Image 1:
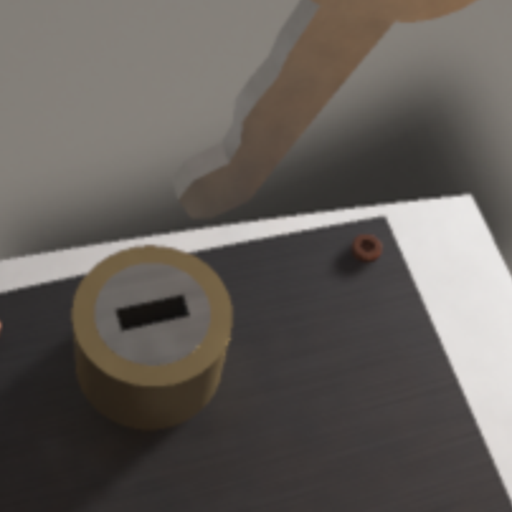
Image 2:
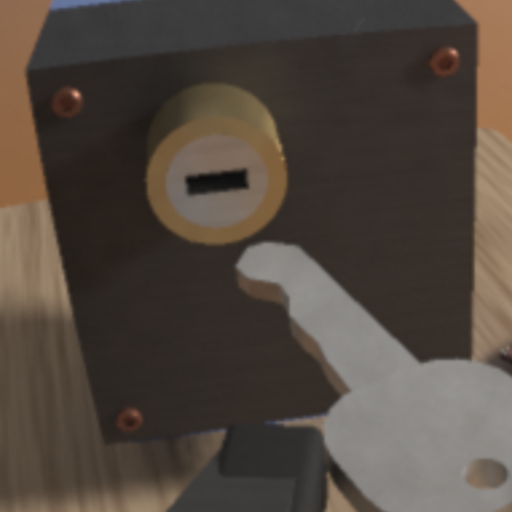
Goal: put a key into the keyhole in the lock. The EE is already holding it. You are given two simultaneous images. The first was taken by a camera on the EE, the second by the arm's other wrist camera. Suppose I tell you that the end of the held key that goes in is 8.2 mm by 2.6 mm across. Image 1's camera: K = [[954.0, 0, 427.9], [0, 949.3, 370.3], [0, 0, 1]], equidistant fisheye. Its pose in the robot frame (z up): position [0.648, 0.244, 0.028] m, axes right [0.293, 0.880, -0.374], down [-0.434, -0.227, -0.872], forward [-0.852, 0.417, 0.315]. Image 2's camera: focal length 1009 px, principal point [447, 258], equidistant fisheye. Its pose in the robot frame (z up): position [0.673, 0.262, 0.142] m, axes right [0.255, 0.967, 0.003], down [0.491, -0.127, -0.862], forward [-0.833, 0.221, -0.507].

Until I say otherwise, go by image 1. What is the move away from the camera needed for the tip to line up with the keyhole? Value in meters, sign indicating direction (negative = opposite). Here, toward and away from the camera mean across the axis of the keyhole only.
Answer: -0.0011

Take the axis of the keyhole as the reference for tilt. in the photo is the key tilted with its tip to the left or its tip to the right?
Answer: left

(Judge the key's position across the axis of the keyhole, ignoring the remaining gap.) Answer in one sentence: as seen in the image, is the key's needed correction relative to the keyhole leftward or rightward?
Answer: Its needed correction is leftward.

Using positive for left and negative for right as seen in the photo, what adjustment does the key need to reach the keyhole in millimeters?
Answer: +3.6 mm

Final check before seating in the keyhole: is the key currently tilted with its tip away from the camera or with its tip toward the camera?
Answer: It is tilted with its tip 5° toward the camera.
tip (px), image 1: [198, 207]
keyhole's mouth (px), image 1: [152, 312]
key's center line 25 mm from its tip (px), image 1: [321, 41]
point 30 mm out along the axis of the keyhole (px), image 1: [168, 158]
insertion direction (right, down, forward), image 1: [-0.29, 0.43, 0.85]
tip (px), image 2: [257, 254]
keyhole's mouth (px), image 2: [217, 182]
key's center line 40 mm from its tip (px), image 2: [443, 446]
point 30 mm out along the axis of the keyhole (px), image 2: [232, 295]
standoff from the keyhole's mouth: 0.0211 m
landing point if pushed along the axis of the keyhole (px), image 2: [243, 180]
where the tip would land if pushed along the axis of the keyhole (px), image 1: [182, 307]

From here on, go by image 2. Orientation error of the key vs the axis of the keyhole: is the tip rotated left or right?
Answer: left

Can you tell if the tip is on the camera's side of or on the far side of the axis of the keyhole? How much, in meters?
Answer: far side, 0.0004 m

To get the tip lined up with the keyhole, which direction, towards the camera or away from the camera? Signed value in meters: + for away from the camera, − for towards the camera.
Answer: -0.0004
